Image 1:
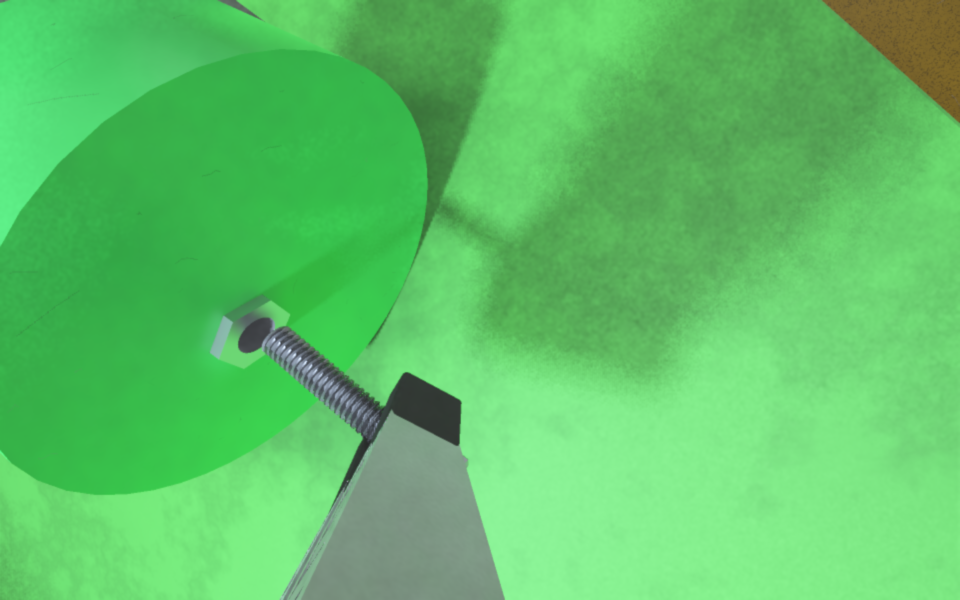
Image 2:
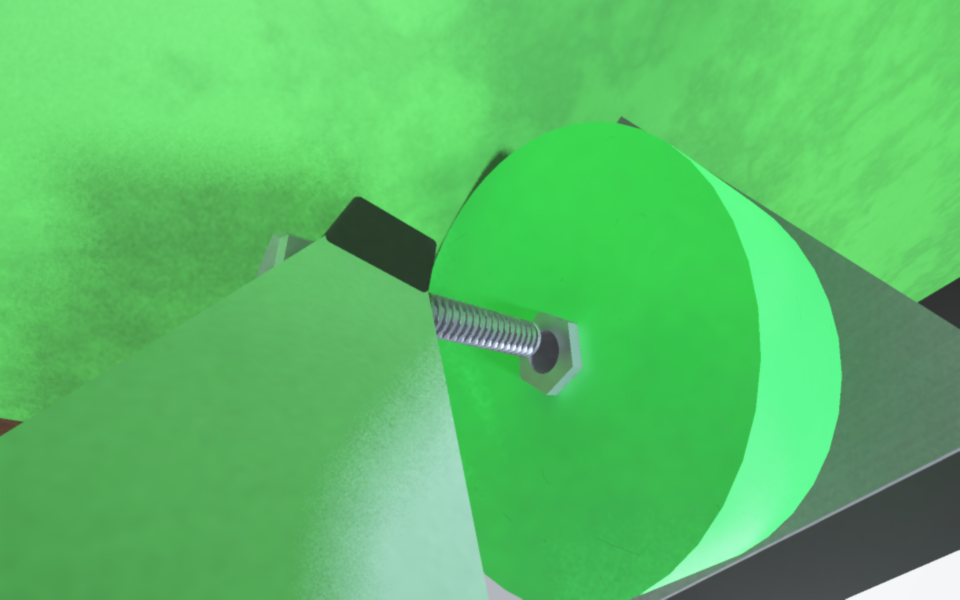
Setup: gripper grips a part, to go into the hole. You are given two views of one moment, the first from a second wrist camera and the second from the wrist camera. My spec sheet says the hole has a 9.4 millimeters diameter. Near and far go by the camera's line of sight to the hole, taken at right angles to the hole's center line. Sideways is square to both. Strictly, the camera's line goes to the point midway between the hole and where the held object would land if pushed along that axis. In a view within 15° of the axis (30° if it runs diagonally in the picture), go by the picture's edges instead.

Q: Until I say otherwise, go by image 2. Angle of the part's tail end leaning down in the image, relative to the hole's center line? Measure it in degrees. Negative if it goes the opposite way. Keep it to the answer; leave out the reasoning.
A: -4
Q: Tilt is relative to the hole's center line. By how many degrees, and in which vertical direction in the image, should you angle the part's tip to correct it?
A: 4° up
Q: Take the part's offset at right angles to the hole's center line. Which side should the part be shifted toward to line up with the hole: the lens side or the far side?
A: the lens side
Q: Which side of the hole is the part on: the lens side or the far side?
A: the far side
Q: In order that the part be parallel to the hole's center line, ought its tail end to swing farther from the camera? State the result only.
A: Yes
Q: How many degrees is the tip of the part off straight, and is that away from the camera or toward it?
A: 4°, away from the camera
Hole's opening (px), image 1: (257, 335)
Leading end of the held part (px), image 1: (276, 338)
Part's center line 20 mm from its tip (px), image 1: (338, 391)
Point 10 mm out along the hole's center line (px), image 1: (289, 358)
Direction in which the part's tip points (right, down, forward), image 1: [-0.80, -0.56, 0.21]
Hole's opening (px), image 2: (542, 351)
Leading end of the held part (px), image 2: (528, 339)
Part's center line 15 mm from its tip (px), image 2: (474, 326)
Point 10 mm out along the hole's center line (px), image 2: (506, 346)
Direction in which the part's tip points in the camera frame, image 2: [0.77, 0.23, 0.60]
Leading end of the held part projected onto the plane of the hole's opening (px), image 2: (536, 340)
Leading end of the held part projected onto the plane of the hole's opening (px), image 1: (268, 333)
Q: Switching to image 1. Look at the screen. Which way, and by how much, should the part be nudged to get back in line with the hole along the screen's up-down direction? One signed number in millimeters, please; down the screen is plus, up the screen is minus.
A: +1.7 mm
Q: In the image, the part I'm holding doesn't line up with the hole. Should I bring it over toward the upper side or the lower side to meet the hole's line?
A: lower
